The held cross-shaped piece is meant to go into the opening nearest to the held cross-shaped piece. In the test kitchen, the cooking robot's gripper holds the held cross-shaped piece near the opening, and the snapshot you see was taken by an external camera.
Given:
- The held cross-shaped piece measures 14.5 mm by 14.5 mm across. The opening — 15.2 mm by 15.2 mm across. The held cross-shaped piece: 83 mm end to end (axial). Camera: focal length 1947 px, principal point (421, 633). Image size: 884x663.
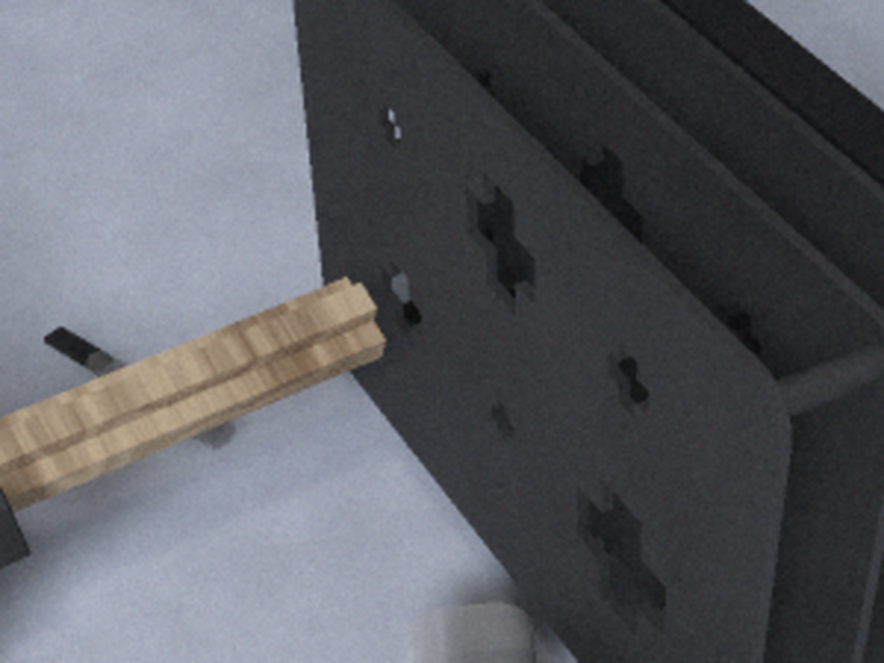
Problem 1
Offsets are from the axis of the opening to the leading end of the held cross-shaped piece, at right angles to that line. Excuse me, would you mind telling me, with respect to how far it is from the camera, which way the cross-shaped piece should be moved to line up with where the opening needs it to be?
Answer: Nearer the camera
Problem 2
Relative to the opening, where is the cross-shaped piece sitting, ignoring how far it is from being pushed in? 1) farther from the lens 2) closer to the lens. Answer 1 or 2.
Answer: 1
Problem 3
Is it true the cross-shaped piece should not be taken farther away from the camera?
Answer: Yes
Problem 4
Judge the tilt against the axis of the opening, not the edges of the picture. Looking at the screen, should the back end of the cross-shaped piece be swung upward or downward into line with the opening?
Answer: upward
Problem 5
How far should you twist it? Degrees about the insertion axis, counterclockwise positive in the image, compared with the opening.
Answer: +21
